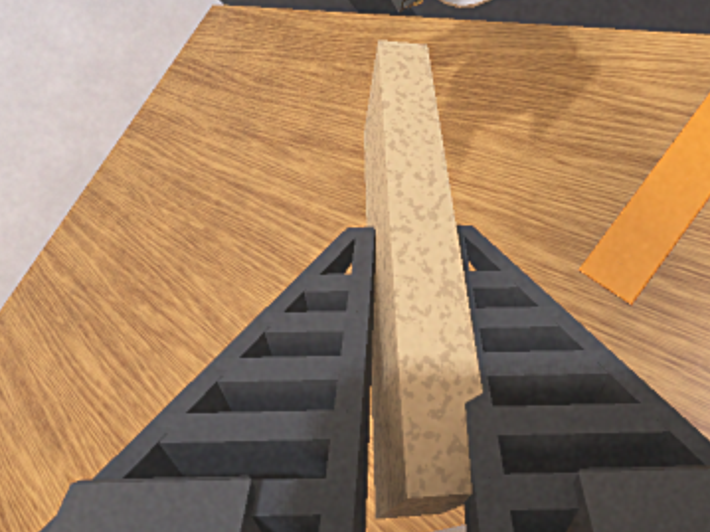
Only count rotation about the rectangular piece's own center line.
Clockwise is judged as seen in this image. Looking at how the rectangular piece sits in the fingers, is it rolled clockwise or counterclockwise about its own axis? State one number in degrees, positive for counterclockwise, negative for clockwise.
-11
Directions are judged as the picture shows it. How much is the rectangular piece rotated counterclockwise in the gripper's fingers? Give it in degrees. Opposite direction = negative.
-11
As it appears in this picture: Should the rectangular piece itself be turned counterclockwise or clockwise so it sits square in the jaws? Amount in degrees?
counterclockwise, 11 deg
